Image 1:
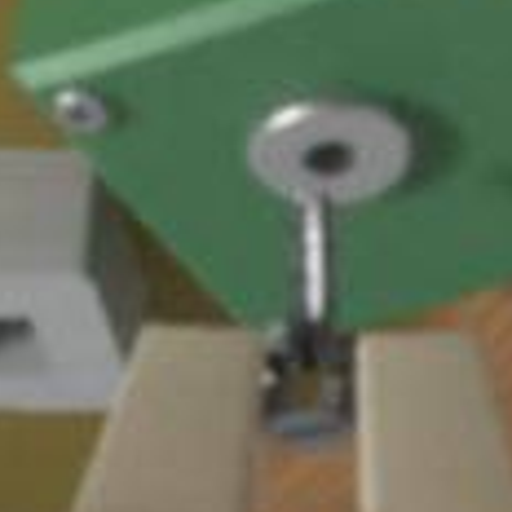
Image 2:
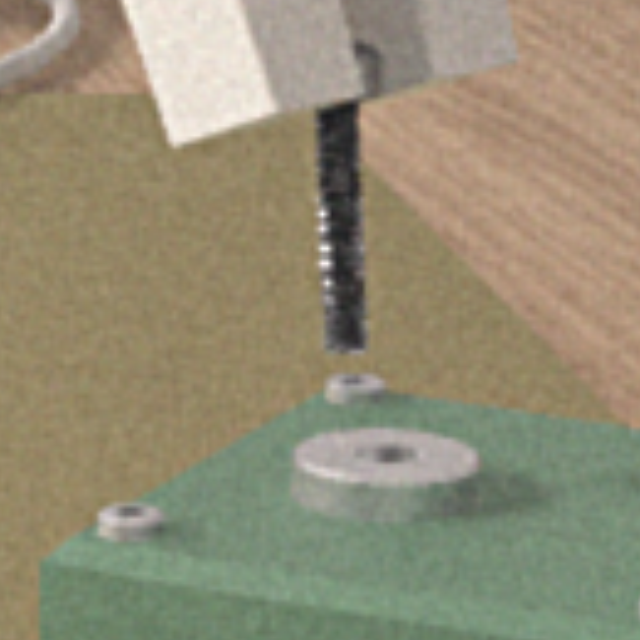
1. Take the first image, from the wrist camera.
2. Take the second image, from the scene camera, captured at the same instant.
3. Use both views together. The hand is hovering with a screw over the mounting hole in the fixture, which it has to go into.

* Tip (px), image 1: (314, 206)
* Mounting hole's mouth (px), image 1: (330, 159)
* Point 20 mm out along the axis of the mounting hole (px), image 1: (340, 325)
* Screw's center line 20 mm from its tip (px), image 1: (310, 382)
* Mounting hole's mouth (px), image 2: (387, 453)
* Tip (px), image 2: (346, 349)
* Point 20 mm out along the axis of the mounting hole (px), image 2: (394, 218)
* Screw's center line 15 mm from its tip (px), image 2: (339, 171)
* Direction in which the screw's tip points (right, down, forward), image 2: [0.02, 0.92, 0.40]
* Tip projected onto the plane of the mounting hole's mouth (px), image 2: (343, 448)
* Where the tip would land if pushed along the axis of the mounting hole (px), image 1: (311, 138)
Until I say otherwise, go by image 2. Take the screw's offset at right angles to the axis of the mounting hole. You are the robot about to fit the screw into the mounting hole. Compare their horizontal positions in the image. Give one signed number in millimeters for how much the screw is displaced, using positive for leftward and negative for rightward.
+4 mm
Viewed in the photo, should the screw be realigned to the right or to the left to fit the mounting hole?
Right
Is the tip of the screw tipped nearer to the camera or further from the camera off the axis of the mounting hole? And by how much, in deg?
Further, 0.2°
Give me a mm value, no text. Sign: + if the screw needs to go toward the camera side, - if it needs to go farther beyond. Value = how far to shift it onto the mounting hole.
1
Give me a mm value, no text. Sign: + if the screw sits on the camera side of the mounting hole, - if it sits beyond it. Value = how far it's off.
-1
